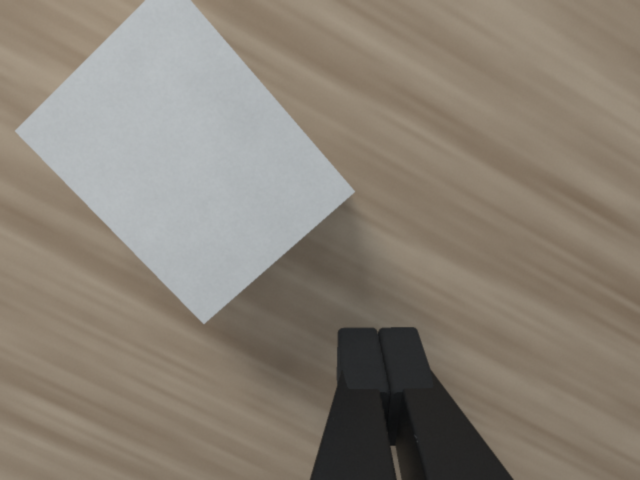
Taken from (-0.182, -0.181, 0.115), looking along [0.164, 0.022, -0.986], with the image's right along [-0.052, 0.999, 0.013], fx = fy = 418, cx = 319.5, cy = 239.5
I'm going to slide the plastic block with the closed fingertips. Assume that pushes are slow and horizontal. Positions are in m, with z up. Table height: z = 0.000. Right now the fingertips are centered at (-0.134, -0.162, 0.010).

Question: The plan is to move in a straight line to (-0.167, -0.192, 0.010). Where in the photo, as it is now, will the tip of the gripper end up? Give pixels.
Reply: (268, 227)

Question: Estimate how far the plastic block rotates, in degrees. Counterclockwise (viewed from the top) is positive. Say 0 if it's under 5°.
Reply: 0
